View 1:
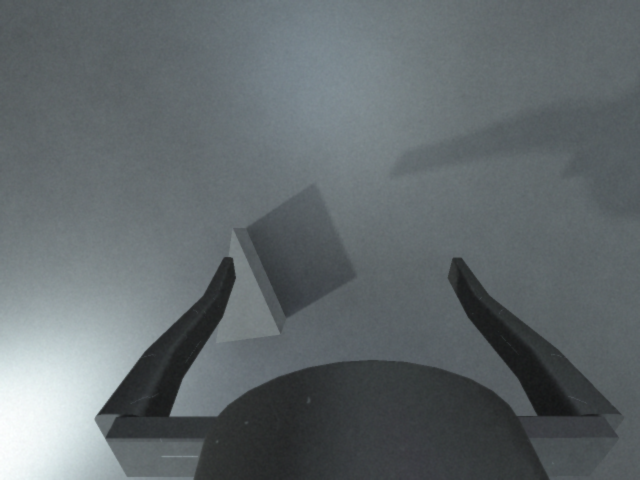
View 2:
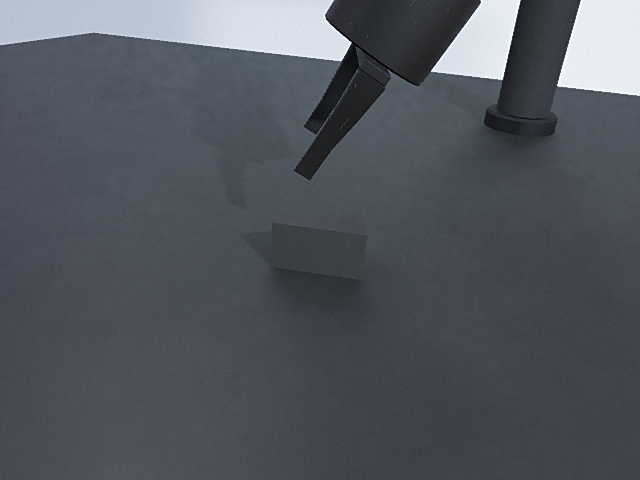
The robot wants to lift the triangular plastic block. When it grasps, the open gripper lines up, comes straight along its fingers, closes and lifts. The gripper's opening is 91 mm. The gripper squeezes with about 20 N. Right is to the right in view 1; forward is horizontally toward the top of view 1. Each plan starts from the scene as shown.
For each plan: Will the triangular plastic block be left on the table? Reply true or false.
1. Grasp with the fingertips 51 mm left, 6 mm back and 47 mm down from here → false
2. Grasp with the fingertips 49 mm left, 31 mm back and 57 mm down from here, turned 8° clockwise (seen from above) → false
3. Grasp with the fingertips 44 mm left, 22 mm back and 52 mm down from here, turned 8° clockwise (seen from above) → false
